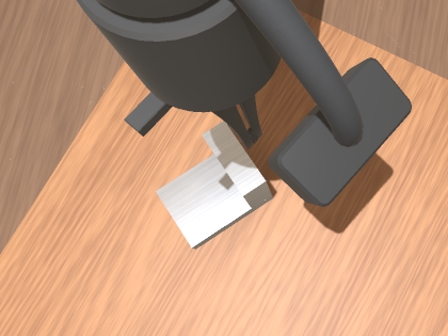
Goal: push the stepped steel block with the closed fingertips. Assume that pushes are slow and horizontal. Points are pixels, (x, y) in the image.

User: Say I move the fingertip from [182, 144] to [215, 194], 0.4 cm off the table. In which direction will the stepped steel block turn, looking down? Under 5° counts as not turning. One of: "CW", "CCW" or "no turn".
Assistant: CCW
